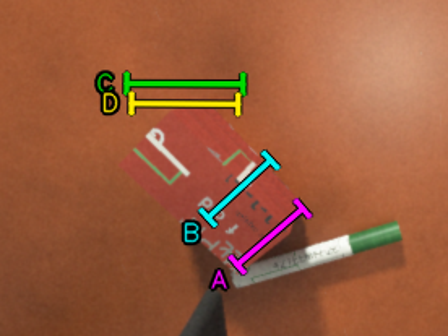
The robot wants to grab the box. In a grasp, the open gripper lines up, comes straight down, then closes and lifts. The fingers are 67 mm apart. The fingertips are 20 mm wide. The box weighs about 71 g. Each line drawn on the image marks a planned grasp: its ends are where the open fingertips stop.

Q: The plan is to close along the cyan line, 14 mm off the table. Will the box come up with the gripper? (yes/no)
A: yes
